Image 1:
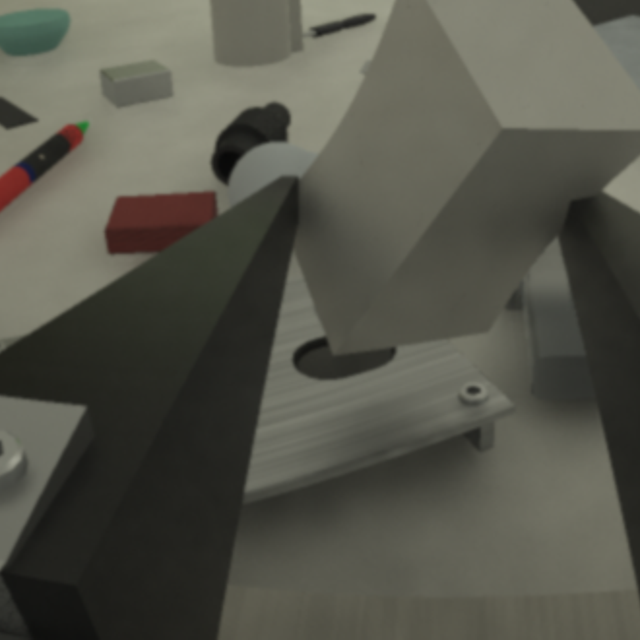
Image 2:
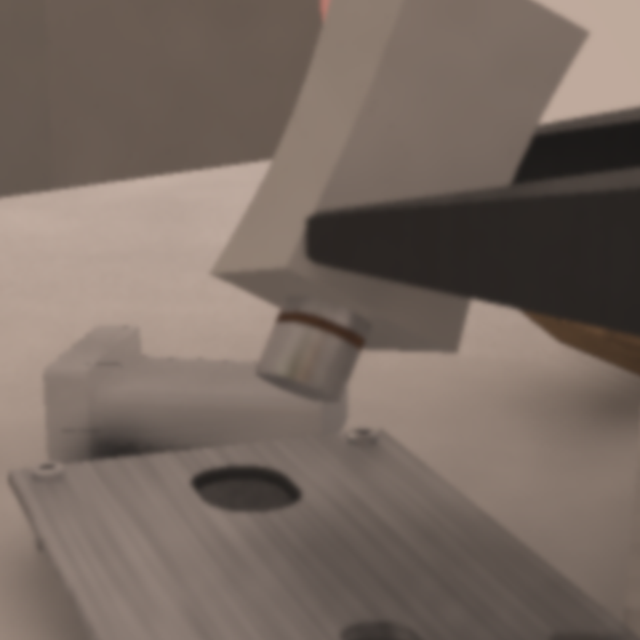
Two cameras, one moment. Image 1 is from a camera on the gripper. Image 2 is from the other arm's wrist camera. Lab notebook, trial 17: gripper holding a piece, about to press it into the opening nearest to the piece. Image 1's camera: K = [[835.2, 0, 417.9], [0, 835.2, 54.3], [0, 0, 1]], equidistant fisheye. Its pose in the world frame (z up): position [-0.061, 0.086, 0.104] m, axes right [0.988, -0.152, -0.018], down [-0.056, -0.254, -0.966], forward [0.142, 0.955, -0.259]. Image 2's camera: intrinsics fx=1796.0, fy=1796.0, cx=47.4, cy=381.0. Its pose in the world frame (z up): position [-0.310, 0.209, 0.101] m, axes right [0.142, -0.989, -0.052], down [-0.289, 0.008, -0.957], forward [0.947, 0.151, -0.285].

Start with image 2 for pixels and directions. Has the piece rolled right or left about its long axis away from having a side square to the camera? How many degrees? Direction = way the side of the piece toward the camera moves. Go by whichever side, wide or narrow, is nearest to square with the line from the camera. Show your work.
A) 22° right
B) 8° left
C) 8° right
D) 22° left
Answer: Across its tip, its midline runs from (265, 373) to (326, 402)
Square to the camera, that would run from (262, 374) to (329, 402)
So it's rolled about 22° right
Answer: A
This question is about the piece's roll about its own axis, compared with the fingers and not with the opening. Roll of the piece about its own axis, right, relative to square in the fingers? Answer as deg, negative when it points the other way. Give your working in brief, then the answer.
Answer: Across its tip, its midline runs from (265, 373) to (326, 402)
Square in the fingers, that would run from (262, 374) to (329, 401)
So it's rolled about 25° right
Answer: 25
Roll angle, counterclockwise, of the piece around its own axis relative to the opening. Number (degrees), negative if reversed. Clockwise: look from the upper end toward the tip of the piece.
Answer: 2
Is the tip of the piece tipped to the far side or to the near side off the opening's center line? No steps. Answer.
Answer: near side
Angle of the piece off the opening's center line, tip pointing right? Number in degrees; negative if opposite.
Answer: -24
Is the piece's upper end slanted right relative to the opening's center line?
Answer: yes
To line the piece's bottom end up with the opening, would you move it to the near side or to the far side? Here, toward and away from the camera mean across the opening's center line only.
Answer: near side
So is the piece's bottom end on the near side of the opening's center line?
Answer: no
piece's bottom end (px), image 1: (355, 309)
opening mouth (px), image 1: (344, 353)
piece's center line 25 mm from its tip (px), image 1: (416, 225)
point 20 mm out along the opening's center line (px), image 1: (338, 265)
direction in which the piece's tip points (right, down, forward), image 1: [-0.44, 0.73, 0.53]
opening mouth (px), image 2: (245, 487)
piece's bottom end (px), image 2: (296, 388)
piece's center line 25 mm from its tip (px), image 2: (361, 234)
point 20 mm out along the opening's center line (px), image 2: (242, 359)
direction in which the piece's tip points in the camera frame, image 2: [-0.40, 0.91, -0.08]
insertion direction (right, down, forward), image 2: [0.05, 0.96, 0.28]
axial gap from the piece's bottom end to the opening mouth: 14.9 mm
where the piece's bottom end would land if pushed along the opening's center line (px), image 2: (297, 483)
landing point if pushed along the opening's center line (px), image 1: (359, 375)
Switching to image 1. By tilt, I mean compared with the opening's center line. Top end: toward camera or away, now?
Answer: toward
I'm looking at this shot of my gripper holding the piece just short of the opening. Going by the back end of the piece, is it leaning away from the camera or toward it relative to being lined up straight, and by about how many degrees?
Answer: Toward the camera, 24°
